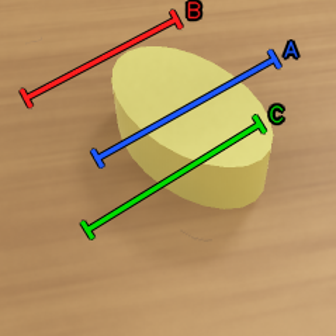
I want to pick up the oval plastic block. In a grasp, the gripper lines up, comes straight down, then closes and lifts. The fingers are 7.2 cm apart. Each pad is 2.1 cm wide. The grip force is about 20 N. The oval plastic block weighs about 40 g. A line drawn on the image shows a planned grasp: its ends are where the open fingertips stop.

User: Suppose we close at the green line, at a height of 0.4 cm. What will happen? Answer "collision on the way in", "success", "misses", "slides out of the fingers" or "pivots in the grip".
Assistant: success
